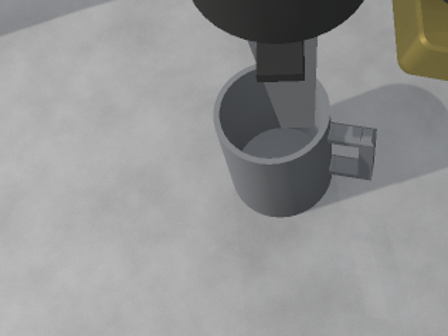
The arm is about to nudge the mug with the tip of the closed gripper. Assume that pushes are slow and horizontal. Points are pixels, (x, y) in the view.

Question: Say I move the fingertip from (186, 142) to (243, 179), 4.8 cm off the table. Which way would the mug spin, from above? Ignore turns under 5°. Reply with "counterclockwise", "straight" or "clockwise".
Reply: counterclockwise
